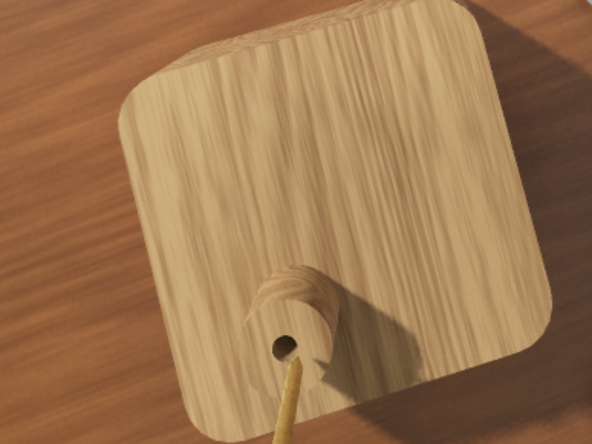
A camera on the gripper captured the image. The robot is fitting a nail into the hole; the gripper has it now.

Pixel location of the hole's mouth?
(284, 348)
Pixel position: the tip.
(297, 356)
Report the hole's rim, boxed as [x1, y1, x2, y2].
[272, 335, 297, 361]
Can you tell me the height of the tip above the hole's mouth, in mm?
2 mm
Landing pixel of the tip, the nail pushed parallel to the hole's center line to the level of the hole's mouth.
(299, 349)
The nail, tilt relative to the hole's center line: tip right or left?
left
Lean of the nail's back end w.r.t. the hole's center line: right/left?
right
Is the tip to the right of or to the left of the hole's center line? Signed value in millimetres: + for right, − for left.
3
